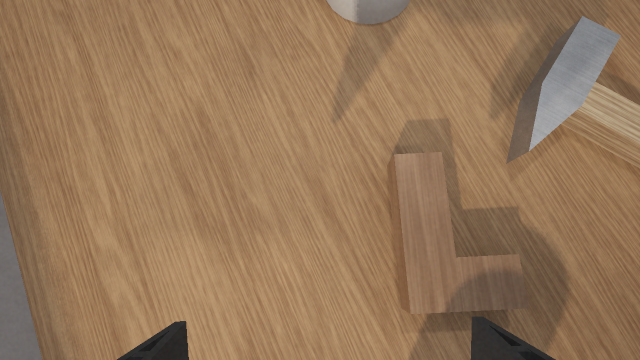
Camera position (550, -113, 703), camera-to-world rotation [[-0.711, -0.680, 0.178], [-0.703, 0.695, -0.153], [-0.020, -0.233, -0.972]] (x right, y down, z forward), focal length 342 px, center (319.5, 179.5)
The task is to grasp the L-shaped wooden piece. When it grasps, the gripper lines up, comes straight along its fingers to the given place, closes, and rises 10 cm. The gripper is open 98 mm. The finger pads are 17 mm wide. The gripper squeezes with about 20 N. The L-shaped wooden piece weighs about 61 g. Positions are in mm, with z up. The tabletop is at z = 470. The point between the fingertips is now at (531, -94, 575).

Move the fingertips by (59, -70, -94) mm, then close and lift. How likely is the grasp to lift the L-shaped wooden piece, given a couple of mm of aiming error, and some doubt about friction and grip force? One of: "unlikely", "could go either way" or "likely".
unlikely

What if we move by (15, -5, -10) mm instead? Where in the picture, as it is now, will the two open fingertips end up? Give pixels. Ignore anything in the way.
(182, 300) and (438, 295)

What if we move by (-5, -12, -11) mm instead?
(231, 323) and (489, 319)

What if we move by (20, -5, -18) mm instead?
(183, 287) and (422, 282)

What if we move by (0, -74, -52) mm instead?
(333, 213) and (520, 209)

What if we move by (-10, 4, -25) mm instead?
(220, 354) and (459, 351)

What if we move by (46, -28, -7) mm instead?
(172, 199) and (416, 194)
